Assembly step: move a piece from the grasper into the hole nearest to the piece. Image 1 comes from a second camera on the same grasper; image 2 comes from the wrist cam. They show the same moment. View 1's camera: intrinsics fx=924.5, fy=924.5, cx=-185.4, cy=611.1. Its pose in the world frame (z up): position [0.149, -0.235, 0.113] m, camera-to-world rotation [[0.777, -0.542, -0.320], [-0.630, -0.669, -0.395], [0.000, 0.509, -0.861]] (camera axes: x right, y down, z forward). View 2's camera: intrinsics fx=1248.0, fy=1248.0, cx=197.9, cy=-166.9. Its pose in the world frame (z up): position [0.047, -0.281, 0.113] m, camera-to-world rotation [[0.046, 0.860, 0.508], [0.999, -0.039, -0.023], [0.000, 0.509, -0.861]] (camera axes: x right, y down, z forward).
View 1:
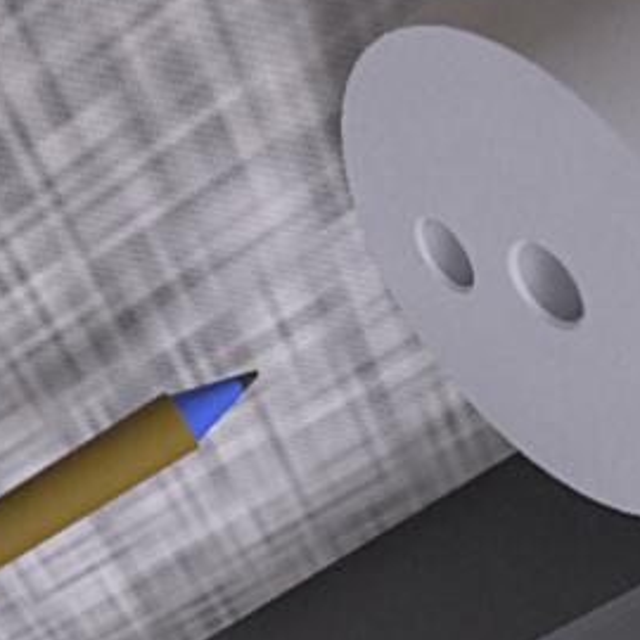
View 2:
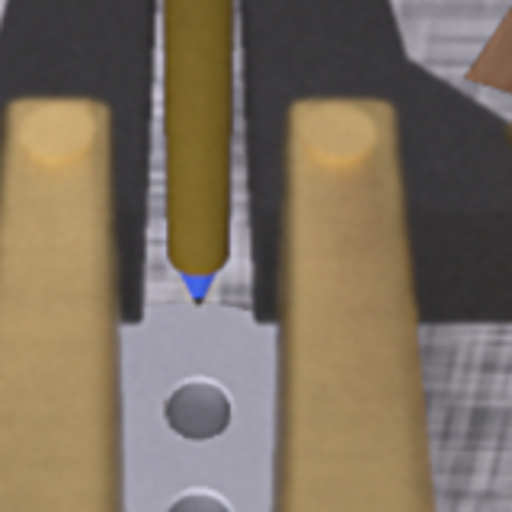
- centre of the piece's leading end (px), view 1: (257, 372)
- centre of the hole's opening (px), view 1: (443, 255)
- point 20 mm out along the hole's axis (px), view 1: (252, 374)
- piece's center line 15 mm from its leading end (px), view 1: (128, 452)
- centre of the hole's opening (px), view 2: (198, 407)
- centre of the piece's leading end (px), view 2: (198, 303)
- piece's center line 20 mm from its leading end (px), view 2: (198, 179)
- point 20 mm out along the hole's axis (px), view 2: (198, 299)
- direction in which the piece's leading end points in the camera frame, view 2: [0.00, 0.86, 0.51]
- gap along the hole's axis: 19.6 mm
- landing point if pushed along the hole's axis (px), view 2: (198, 409)
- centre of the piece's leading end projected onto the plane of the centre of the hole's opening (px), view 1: (445, 256)
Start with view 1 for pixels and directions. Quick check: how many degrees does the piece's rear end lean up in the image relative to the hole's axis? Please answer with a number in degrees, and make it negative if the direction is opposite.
0
